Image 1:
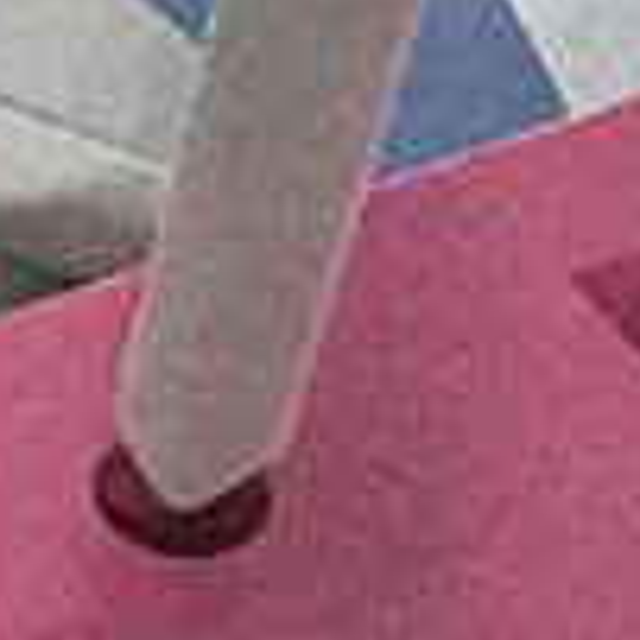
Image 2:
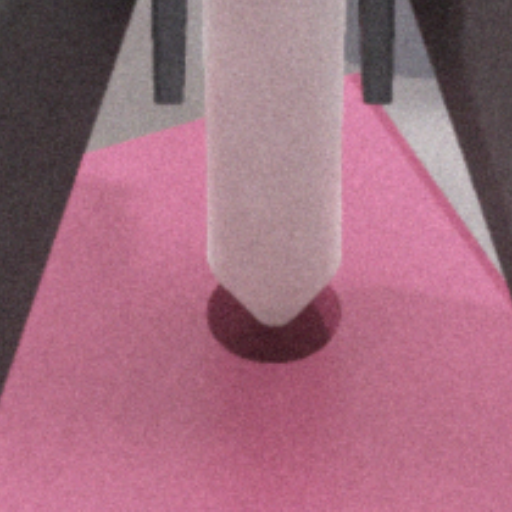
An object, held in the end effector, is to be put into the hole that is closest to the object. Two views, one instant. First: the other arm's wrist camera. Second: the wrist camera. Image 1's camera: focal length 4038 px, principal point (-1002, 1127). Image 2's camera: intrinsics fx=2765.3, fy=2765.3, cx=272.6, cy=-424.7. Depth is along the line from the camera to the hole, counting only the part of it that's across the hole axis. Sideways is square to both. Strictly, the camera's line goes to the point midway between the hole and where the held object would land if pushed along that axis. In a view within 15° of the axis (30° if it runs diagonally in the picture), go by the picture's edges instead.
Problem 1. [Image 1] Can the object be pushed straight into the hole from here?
Yes. It's lined up and straight, so push it straight in.
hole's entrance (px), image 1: (181, 492)
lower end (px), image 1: (181, 489)
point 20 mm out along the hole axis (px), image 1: (260, 204)
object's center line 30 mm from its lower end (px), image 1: (308, 38)
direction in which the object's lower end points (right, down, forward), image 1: [0.04, 0.57, 0.82]
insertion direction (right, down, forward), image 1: [0.05, 0.57, 0.82]
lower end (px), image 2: (274, 310)
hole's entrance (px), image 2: (273, 312)
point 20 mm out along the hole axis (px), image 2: (273, 91)
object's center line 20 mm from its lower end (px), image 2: (274, 90)
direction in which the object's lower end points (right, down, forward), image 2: [0.00, 0.86, 0.52]
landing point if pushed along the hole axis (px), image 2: (274, 312)
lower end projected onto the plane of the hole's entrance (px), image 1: (181, 491)
